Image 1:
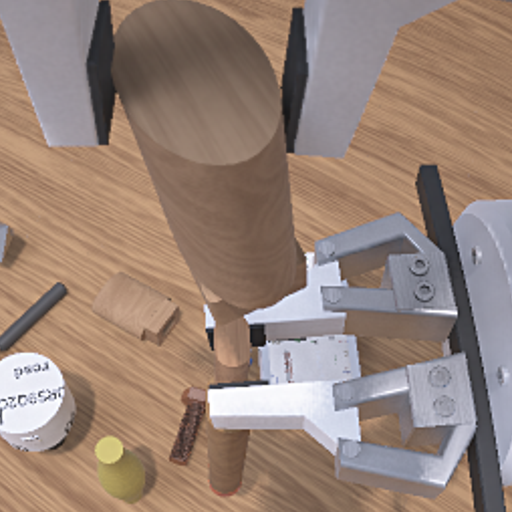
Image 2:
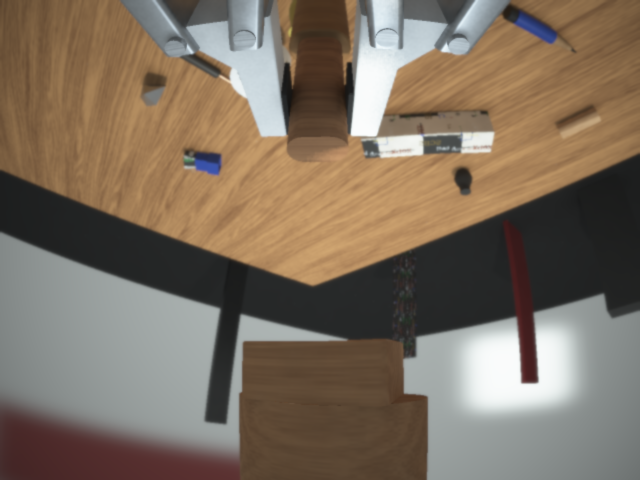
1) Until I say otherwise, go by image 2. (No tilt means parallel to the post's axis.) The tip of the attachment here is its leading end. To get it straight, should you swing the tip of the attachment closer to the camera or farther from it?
farther
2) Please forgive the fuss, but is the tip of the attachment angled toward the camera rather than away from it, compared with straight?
Yes
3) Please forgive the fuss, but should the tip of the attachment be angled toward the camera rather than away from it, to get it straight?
No
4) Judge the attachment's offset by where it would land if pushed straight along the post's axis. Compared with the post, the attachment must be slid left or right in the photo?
Left
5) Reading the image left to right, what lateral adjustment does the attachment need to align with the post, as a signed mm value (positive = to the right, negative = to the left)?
-2.3 mm
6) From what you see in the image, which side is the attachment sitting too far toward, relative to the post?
The right
